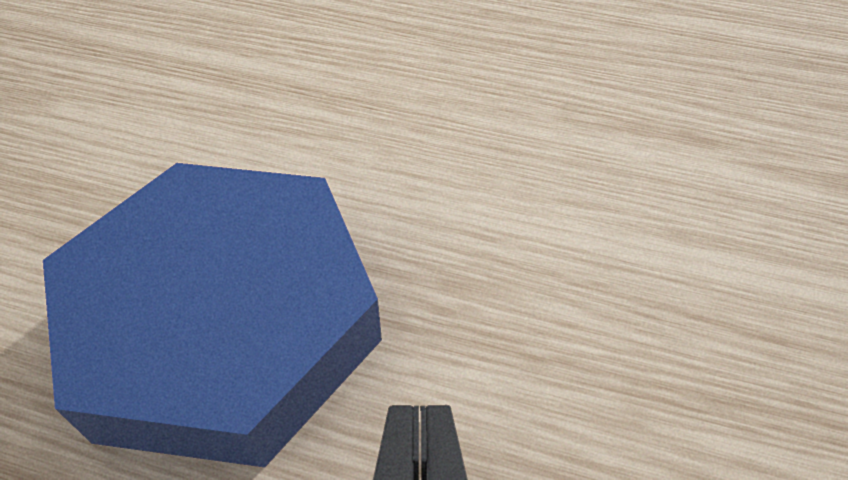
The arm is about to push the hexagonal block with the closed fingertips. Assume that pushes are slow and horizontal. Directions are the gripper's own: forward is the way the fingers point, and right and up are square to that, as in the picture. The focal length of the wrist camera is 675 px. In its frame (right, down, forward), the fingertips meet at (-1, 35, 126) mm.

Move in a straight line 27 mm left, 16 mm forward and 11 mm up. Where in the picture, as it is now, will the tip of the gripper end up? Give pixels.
(286, 337)

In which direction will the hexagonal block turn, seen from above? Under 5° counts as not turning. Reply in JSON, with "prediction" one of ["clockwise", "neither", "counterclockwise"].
{"prediction": "neither"}
